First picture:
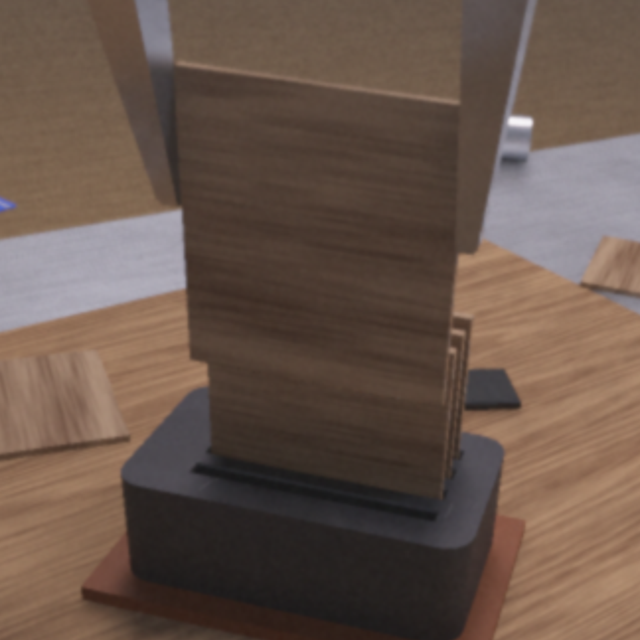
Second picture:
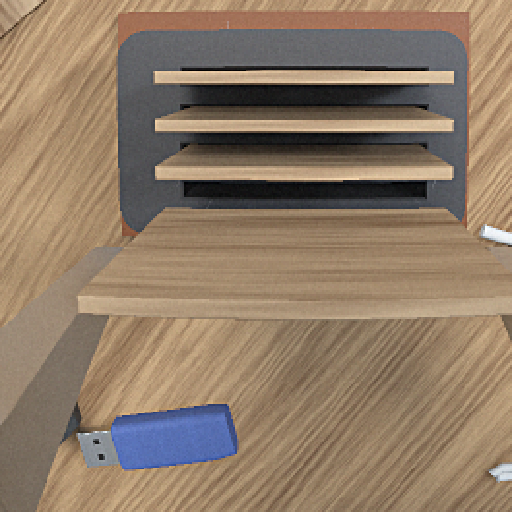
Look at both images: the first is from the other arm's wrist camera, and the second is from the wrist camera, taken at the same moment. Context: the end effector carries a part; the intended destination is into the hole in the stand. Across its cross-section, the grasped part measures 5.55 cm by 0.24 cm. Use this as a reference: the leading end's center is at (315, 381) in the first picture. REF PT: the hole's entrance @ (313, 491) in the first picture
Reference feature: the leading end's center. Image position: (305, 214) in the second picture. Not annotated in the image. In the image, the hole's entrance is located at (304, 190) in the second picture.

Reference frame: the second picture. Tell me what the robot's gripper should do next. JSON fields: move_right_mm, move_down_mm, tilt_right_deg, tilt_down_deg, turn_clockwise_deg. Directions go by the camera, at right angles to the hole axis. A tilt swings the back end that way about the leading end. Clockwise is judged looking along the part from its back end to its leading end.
{"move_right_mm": -0.2, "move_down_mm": -0.3, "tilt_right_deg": 0, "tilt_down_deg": 0, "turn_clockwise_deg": 0}
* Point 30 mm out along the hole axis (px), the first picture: (315, 373)
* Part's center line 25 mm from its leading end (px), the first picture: (317, 269)
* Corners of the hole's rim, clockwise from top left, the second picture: (183, 182), (424, 182), (424, 197), (183, 197)
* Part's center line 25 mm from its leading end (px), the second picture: (305, 243)
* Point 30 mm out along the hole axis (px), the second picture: (304, 214)
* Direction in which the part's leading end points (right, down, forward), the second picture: [0.00, -0.06, 1.00]
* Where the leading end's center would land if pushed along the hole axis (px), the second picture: (305, 191)
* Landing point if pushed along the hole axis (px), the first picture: (313, 492)
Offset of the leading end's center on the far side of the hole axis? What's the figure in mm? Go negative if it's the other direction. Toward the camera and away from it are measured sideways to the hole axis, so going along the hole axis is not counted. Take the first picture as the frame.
-0.3
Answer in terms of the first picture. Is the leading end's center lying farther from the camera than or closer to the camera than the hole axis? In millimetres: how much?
0.3 mm closer
